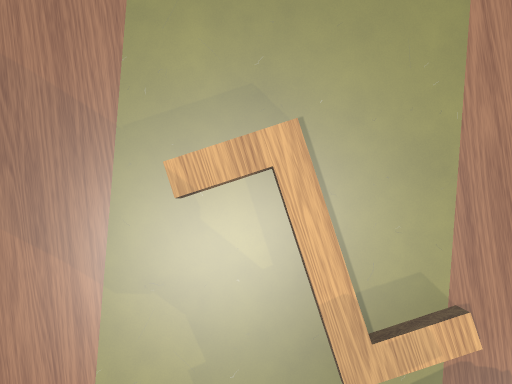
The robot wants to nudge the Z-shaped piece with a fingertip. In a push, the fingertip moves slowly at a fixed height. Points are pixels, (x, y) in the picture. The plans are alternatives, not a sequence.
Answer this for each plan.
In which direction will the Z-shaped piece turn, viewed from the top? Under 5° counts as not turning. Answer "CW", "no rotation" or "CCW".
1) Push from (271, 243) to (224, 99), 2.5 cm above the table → CW
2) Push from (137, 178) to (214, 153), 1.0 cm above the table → CW
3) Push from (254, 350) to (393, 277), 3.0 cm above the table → CCW
